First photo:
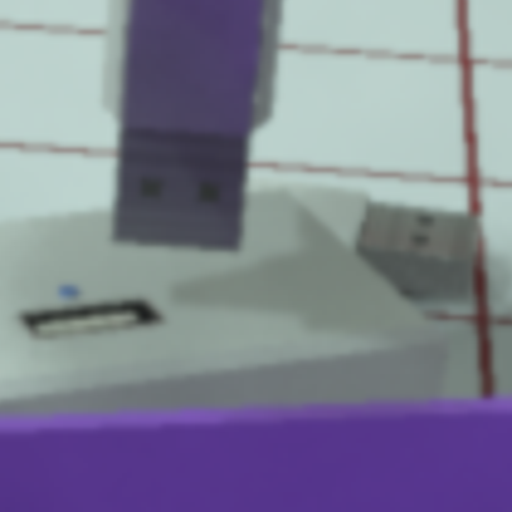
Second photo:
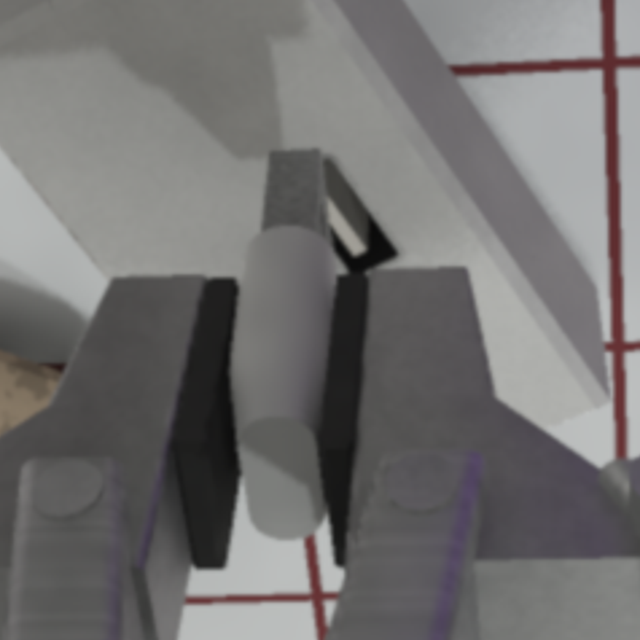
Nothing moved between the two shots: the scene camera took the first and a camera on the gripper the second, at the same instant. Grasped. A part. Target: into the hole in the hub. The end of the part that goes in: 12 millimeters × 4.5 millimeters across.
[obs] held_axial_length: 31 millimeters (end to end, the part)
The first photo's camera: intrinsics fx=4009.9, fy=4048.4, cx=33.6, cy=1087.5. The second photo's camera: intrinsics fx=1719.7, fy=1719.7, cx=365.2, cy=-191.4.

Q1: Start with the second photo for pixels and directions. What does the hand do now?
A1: Roll the part 26° anticlockwise, as seen from its tail end. Shift the part 3.6 mm to the right and 6.7 mm further from the camera. Then slide it straight in.
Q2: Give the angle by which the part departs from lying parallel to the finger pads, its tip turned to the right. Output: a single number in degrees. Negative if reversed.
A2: -3
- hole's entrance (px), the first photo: [91, 318]
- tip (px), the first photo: [176, 238]
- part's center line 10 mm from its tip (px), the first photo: [184, 135]
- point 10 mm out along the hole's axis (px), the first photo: [98, 215]
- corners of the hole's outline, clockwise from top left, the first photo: [16, 314], [143, 298], [166, 322], [38, 338]
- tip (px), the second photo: [301, 205]
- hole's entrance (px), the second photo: [341, 217]
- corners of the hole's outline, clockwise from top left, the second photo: [280, 179], [329, 156], [401, 255], [352, 277]
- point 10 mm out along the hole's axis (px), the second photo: [335, 291]
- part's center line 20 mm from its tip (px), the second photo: [289, 371]
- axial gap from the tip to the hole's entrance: 7.4 mm
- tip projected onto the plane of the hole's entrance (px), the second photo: [308, 153]
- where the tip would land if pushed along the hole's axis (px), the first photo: [170, 313]
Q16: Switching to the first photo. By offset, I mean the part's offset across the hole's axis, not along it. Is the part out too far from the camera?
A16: Yes
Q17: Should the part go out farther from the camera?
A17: No
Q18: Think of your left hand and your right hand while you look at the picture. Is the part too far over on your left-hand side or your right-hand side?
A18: It's too far over on the right-hand side.
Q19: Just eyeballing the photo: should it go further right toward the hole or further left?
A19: It should go further left.
